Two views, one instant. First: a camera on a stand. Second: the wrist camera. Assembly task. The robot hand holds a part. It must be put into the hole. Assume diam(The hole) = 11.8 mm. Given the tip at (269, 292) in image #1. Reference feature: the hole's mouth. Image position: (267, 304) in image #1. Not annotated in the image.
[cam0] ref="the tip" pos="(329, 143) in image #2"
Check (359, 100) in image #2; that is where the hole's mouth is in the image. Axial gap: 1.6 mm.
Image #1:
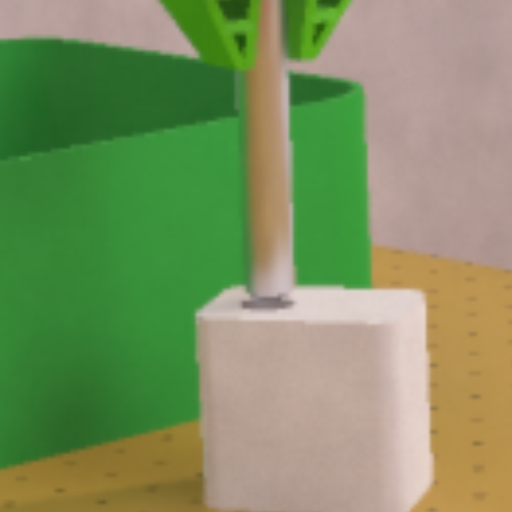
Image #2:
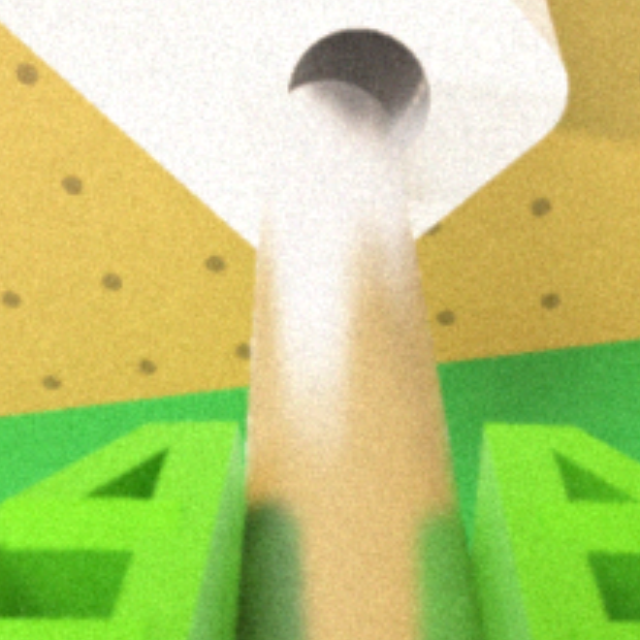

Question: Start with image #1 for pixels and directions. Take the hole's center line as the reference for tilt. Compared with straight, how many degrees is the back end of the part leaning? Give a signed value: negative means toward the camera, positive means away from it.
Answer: -6.6°
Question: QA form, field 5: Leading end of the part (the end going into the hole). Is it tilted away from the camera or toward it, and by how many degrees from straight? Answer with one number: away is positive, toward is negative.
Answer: 6.6°
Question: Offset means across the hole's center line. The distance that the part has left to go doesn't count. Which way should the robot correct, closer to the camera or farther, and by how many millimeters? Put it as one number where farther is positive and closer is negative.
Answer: -3.8 mm
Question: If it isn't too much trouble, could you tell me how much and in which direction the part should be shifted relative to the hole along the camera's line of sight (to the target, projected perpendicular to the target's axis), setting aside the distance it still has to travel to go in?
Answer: 3.8 mm toward the camera
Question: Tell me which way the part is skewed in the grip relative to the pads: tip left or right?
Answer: right
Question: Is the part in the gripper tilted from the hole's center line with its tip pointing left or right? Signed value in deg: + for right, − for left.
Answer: -0.7
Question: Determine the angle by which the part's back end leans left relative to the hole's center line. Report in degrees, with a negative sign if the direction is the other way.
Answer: -0.7
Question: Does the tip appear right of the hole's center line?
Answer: yes
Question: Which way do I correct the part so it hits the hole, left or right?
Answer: left
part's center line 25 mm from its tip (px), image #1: (265, 182)
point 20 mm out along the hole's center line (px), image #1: (262, 212)
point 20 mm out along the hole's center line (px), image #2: (357, 227)
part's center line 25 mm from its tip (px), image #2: (338, 282)
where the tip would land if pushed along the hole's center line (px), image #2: (330, 134)
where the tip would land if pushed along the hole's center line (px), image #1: (269, 299)
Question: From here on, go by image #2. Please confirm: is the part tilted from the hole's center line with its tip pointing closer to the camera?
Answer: no
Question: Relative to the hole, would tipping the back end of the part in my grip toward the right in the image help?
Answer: No
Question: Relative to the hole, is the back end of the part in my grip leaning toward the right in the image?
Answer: Yes
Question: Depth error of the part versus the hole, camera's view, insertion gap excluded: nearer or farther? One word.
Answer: farther
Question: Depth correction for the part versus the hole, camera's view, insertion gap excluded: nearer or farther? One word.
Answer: nearer
